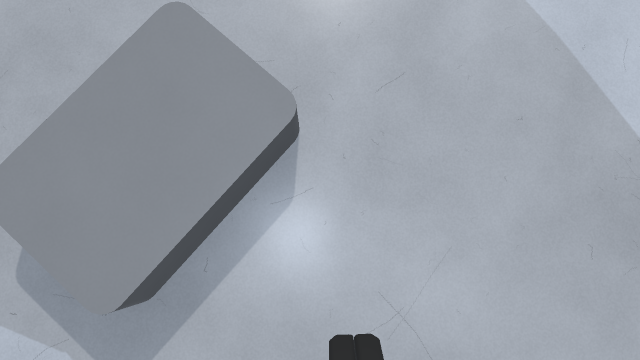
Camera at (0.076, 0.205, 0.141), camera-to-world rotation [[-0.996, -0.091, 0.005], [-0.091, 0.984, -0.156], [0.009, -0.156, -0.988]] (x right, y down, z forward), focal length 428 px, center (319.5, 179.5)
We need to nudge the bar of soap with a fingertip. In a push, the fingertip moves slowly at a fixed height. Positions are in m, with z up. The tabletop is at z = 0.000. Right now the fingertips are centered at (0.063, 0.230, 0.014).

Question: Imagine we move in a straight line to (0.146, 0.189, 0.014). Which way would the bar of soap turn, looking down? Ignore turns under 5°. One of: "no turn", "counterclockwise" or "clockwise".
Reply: clockwise

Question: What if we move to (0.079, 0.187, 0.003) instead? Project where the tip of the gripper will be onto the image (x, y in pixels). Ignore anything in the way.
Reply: (311, 189)
